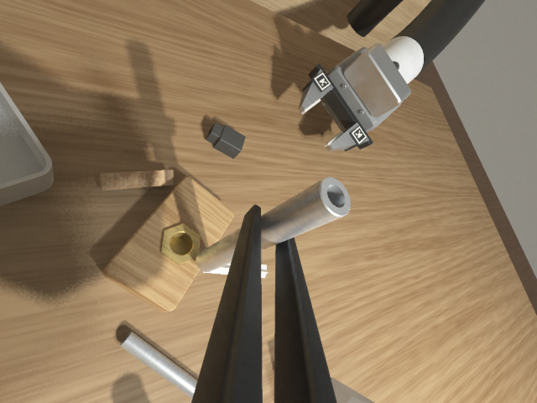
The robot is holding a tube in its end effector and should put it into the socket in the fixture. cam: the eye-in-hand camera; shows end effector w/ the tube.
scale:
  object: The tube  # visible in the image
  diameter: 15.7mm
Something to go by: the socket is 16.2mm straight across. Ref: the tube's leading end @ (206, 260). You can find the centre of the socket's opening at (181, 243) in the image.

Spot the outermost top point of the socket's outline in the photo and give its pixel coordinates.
(183, 232)
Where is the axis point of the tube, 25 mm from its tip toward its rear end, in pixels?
(221, 253)
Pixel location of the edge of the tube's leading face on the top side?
(207, 249)
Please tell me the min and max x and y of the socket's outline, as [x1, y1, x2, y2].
[170, 232, 193, 254]
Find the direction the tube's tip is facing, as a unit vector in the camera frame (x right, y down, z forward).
[-0.55, 0.35, 0.76]
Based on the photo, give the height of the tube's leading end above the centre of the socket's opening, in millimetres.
6
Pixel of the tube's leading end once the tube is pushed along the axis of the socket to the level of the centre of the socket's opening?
(203, 262)
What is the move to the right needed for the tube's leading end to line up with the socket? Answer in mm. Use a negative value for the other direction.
-17
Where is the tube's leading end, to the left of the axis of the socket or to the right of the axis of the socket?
right
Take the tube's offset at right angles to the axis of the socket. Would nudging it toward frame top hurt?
No
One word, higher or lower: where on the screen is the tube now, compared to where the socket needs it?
lower
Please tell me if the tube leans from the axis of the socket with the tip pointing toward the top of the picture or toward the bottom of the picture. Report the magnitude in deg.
0°
